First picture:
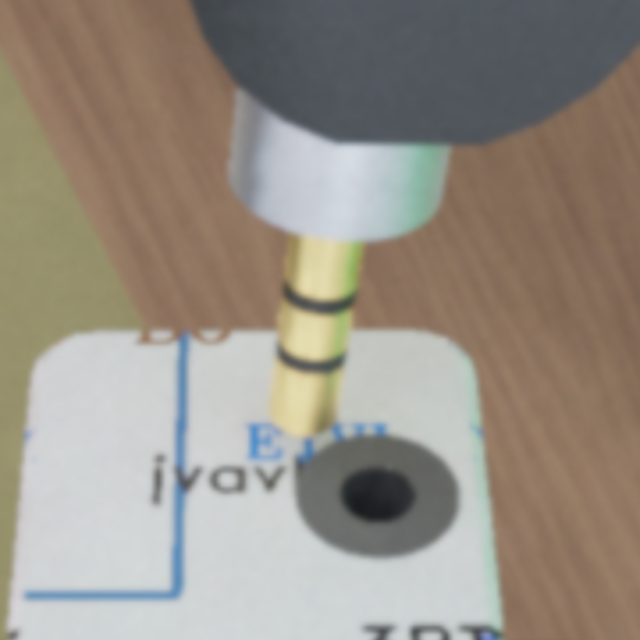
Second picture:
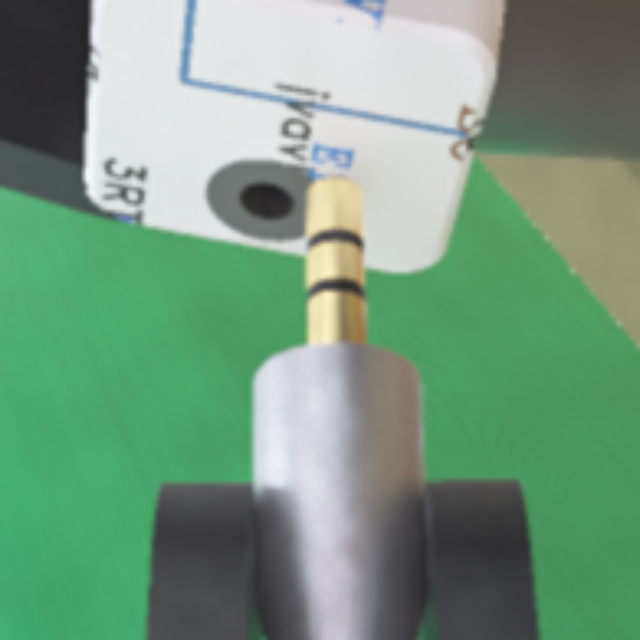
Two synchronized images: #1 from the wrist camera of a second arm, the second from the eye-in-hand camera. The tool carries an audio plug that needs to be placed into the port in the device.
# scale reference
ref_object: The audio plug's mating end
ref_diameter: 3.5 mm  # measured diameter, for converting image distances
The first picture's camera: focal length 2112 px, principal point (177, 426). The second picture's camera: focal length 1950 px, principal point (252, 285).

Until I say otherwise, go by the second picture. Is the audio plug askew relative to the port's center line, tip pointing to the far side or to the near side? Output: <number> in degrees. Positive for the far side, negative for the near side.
-6

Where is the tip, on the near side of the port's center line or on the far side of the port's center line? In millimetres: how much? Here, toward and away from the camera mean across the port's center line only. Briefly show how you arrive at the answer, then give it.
The second picture: tip at (334, 187), port at (267, 201)
The first picture: tip at (301, 422), port at (377, 495)
Let g be the gap along the axis, d the offset away from the second picture's camera, and s the offset to the right in the second picture
s ≈ 4.1 mm
In the second picture it looks -1.7 mm out along the axis: 0.77 g + 0.64 d - 0.01 s = -1.7
In the first picture it looks -4.0 mm across the axis (right is positive): 1.0 d - 0.08 s = -4.0
Solving: g = 0.9 mm, d = -3.7 mm
Answer: Near side, 3.7 mm

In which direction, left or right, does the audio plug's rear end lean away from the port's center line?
Right

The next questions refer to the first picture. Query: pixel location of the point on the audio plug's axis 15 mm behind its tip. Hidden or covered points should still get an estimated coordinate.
(337, 163)

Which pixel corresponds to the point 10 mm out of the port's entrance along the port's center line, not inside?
(386, 351)

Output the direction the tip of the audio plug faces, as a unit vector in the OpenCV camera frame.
[-0.07, 0.79, 0.61]

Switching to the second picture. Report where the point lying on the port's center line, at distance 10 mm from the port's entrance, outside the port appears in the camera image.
(241, 323)

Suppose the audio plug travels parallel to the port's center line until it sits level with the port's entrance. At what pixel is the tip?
(336, 176)

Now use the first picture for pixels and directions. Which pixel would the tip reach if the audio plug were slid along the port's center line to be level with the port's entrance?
(301, 434)
